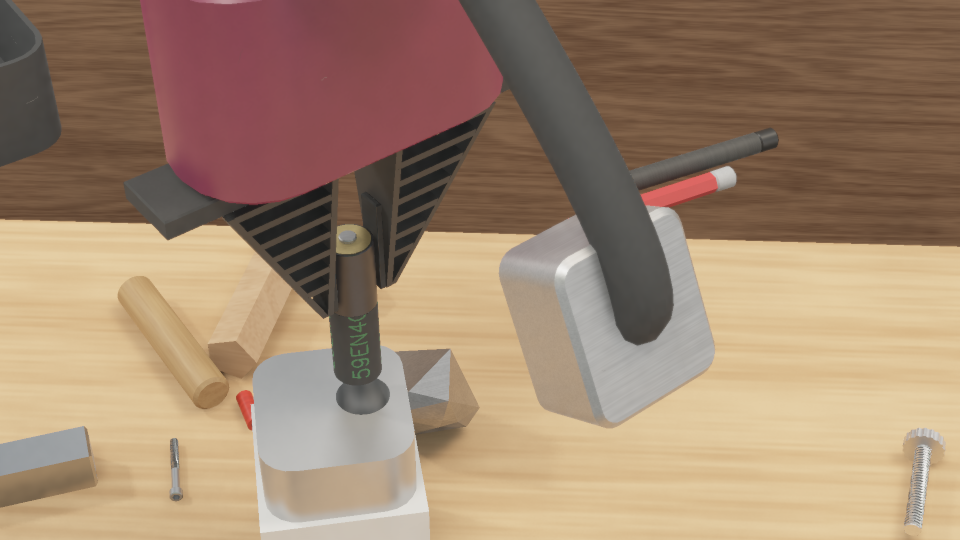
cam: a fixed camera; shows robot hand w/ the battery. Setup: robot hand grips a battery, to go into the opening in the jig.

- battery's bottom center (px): (357, 369)
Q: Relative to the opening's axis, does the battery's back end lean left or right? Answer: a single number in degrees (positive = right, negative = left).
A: 0
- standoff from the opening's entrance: 9.4 mm
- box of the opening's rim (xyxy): [335, 376, 390, 414]
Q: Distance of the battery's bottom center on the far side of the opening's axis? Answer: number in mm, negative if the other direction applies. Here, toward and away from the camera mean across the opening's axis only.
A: 1.5
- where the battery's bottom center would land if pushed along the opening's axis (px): (359, 392)
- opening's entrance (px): (362, 395)
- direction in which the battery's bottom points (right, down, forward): [0.01, 0.76, 0.65]
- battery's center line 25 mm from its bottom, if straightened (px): (353, 306)
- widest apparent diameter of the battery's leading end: 48 px
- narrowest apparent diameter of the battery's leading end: 33 px
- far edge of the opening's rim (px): (361, 376)
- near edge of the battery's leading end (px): (359, 386)
